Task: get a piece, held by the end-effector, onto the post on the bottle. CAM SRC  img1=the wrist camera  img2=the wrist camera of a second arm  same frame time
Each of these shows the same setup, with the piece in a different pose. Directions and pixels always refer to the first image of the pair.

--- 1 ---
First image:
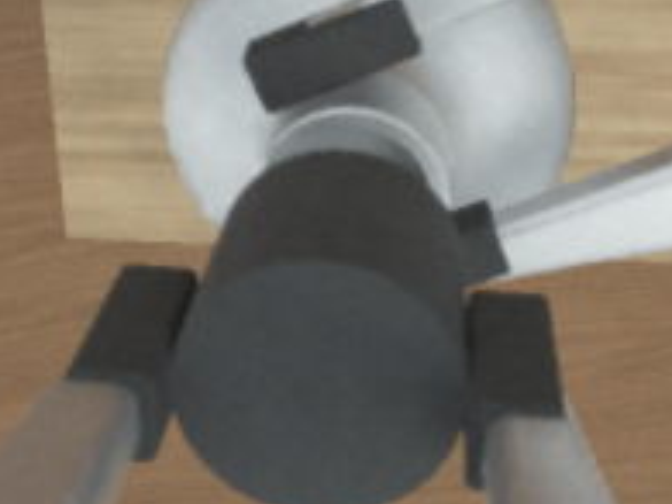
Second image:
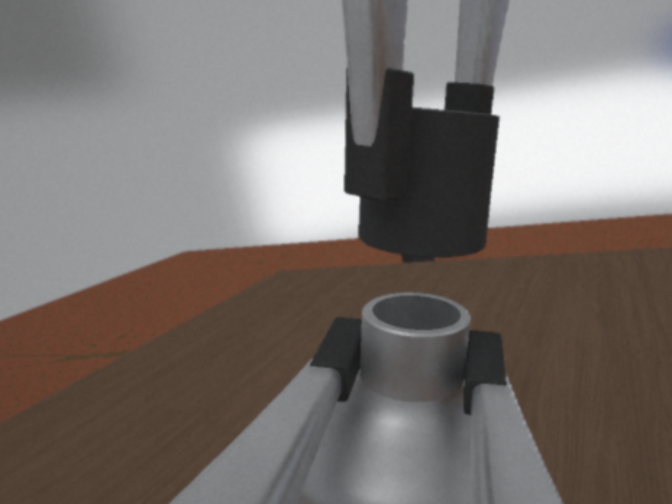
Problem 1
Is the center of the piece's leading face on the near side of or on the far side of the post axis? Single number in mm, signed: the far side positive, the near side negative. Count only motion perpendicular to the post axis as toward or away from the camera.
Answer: 0.0
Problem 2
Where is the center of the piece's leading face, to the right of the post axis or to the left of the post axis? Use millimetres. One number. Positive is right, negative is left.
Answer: 0.0
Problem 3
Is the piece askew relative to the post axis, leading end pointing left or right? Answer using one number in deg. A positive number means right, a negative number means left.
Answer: 0

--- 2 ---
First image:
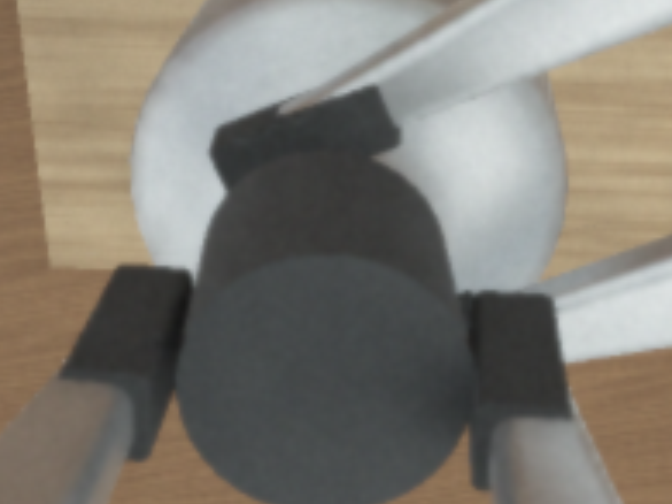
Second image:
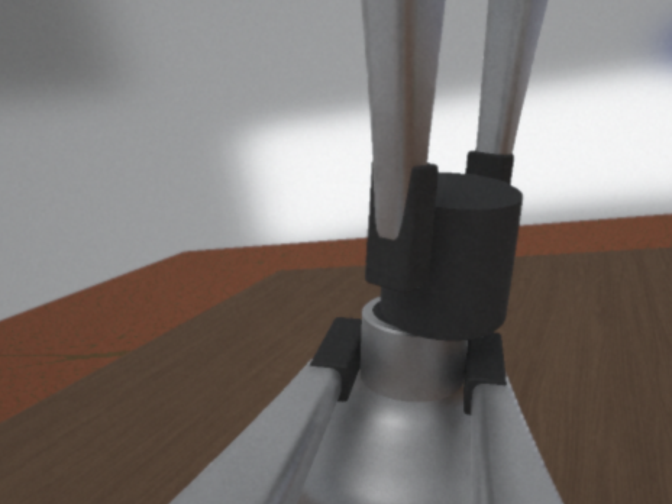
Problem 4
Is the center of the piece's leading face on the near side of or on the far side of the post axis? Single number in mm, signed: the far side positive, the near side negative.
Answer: -7.6
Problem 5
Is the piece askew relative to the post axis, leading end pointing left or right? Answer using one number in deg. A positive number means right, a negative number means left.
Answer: -5

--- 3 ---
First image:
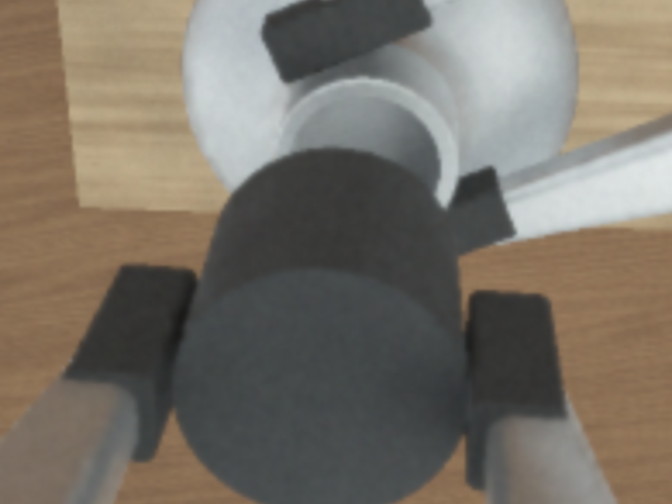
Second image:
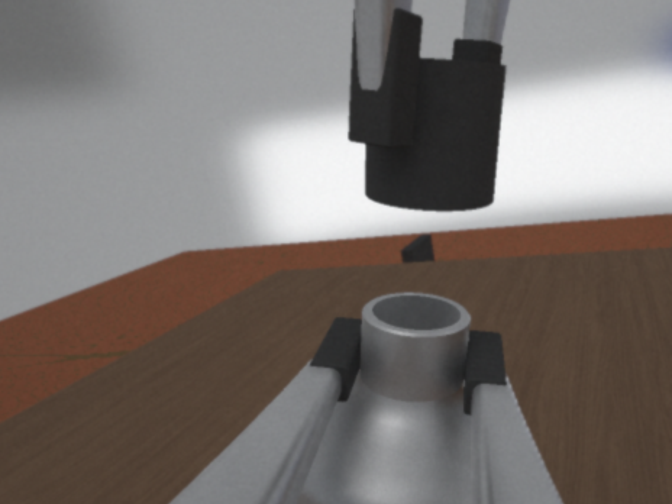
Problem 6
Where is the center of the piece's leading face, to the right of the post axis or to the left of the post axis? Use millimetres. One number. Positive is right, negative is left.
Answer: -2.0
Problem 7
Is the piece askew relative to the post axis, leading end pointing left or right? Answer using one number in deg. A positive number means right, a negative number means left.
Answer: -2

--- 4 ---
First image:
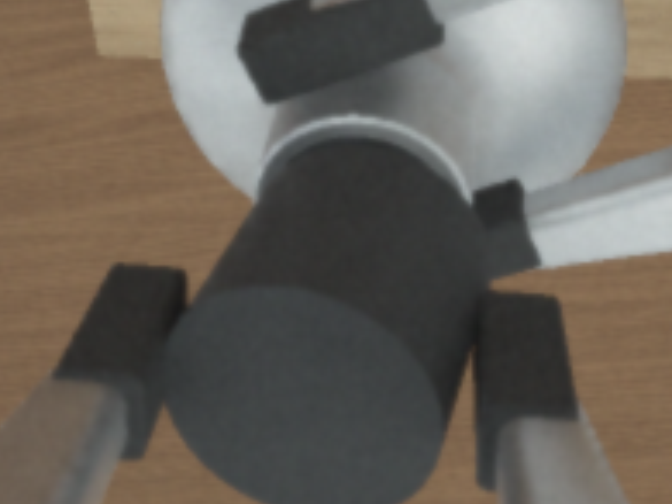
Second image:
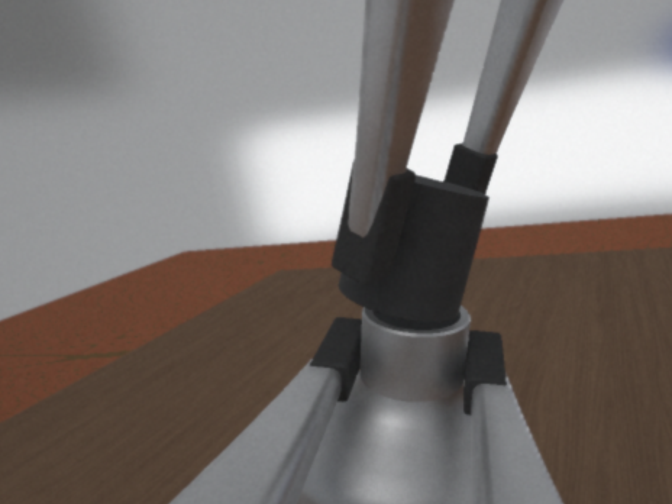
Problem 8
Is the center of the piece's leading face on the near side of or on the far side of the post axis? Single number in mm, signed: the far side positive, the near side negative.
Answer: 4.5
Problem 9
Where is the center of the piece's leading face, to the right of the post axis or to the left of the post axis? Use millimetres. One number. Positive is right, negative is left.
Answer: 2.2
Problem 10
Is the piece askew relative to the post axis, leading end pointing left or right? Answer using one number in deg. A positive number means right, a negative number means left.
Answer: 9

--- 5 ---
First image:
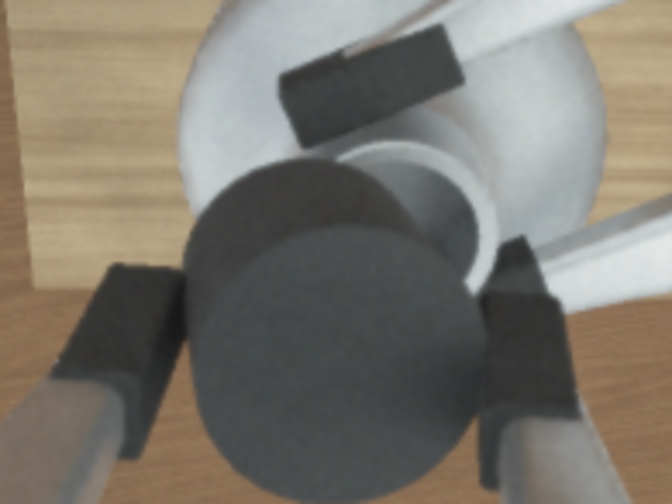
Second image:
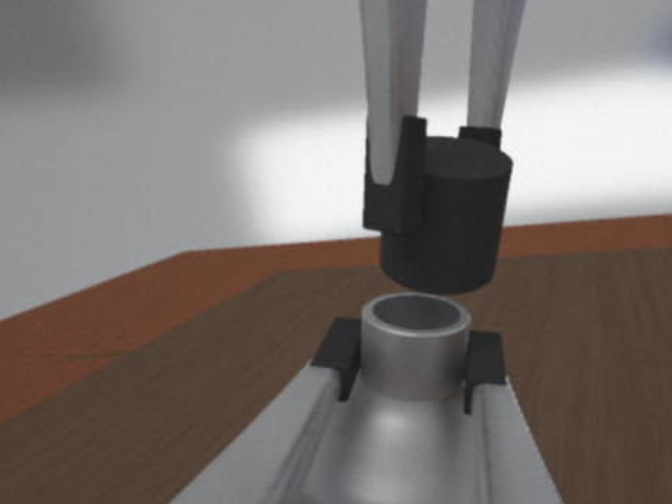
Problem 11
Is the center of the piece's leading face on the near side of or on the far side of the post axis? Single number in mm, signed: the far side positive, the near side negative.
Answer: 1.3
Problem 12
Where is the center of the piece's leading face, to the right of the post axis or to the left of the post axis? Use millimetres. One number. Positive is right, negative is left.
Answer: -12.4
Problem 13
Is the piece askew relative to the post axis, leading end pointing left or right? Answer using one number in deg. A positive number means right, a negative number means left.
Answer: -11

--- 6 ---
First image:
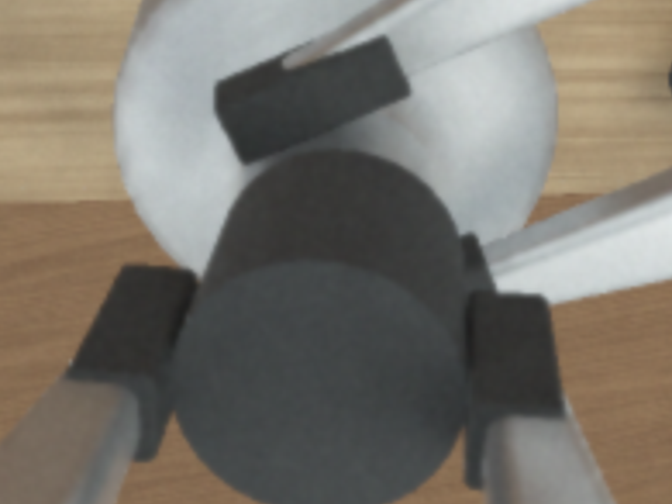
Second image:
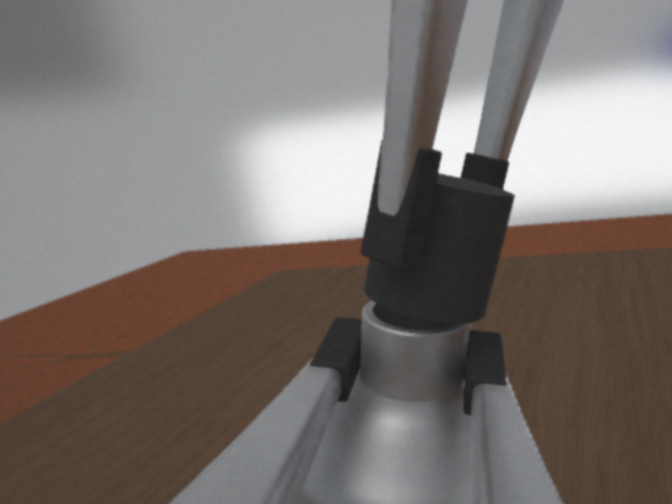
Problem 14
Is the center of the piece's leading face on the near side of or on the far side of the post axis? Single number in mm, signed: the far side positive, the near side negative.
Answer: -2.0
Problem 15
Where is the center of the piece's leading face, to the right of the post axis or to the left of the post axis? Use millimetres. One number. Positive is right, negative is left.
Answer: -0.2
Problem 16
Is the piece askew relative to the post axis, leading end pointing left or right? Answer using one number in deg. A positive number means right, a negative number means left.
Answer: 6
